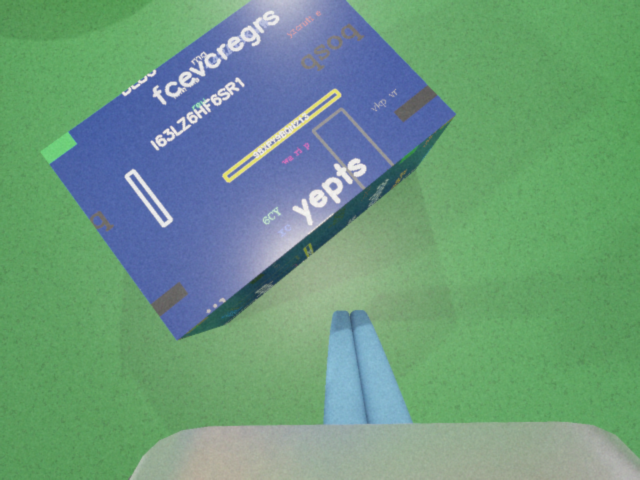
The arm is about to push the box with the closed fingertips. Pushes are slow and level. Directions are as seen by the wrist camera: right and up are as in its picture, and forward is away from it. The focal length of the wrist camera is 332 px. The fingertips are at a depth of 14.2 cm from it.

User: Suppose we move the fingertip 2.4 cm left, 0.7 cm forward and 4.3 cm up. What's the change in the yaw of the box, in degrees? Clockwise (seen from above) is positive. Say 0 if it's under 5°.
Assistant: 0

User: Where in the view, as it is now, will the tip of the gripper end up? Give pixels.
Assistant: (294, 219)

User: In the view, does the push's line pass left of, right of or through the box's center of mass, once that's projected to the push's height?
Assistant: Through it
